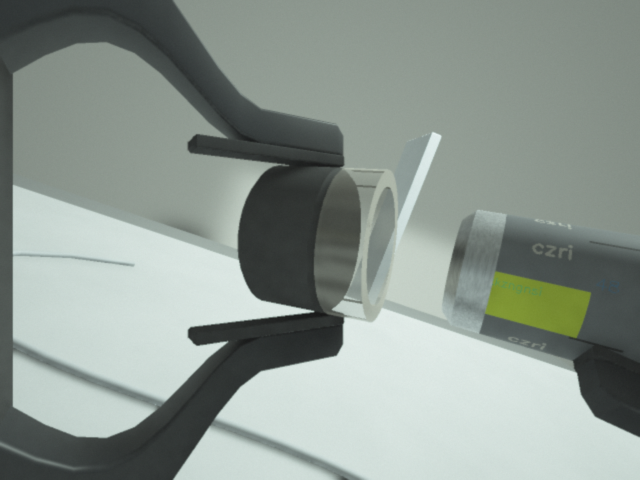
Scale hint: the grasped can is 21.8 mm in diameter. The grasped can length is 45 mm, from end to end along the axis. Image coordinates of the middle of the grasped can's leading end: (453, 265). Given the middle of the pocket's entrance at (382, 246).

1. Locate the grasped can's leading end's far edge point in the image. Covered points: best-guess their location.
(456, 265)

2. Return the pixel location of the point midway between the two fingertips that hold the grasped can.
(570, 296)

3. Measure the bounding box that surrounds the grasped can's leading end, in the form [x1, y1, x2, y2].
[441, 218, 463, 311]

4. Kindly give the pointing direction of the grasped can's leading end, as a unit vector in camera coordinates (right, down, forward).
[-0.89, -0.21, 0.41]

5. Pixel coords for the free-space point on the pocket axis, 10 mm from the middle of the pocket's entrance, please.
(437, 253)

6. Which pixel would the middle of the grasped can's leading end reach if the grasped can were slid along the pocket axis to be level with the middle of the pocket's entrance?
(384, 256)

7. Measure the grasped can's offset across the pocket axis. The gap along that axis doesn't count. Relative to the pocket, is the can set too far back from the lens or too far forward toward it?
Too far back from the lens, 3.5 mm.

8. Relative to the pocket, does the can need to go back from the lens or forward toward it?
Forward toward the lens, 3.5 mm.

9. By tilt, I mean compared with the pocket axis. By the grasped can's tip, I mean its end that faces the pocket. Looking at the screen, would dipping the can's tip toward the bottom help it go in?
Yes

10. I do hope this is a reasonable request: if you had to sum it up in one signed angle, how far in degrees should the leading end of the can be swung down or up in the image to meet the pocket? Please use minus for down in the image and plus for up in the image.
-6°

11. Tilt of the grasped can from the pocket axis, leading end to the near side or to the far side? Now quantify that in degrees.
far side, 3°

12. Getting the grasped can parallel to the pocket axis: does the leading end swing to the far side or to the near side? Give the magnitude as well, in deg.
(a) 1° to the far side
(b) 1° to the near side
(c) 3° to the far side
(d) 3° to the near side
d

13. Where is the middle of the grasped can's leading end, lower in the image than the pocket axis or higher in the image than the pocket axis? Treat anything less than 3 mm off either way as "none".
none

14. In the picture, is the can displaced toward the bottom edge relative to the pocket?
Yes
